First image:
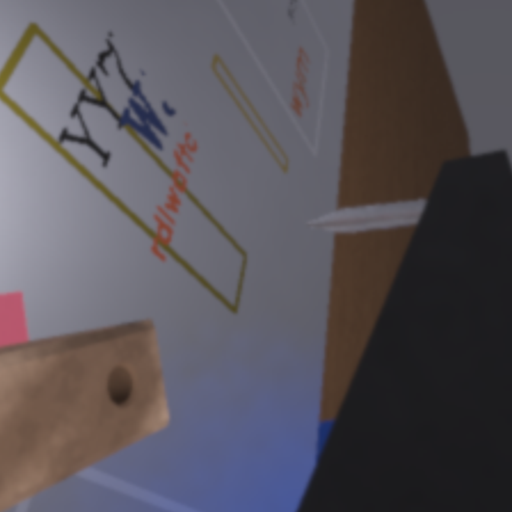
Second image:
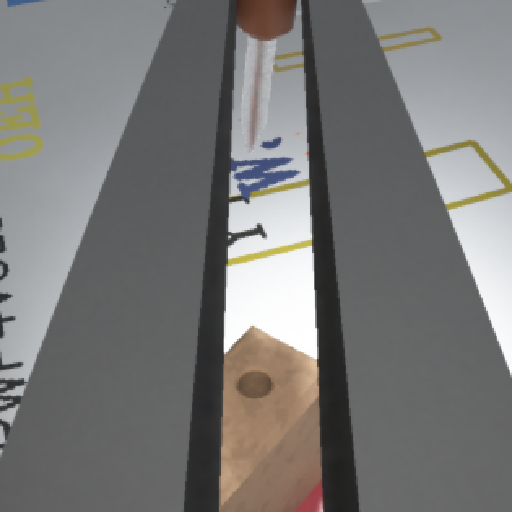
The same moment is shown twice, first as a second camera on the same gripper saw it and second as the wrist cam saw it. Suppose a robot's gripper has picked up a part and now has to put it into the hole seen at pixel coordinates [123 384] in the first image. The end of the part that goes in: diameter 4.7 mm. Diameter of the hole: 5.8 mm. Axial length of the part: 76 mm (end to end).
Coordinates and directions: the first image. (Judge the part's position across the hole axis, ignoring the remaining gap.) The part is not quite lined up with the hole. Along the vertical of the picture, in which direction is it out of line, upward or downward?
Upward

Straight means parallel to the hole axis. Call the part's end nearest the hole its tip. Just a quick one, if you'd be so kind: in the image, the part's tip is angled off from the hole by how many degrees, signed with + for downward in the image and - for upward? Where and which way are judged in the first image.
-4°

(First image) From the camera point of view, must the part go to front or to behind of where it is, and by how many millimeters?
To front, 27 mm

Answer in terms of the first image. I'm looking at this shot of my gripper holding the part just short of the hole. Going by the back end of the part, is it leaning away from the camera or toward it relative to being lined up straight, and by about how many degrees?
Away from the camera, 4°
